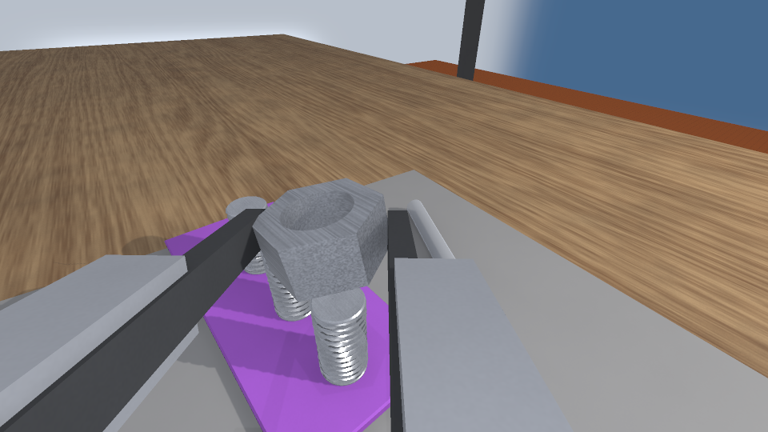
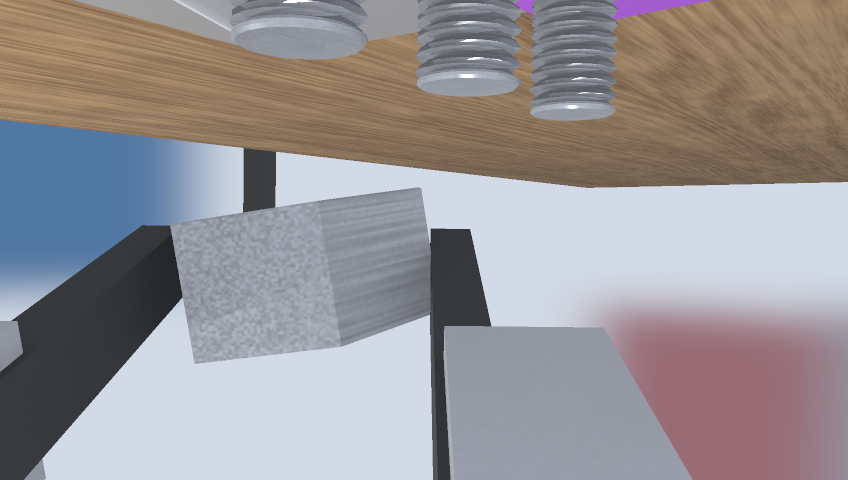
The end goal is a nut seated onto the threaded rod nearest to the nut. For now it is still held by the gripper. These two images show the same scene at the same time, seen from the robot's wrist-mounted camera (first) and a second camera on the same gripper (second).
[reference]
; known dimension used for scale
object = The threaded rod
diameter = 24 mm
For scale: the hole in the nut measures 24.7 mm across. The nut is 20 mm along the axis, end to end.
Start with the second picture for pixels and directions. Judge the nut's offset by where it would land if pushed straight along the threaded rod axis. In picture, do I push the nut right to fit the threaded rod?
Yes
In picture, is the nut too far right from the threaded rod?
No
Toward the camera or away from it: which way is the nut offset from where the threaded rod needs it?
Toward
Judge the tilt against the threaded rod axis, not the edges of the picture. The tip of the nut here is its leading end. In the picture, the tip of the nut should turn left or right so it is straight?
right
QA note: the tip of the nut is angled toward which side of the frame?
Left
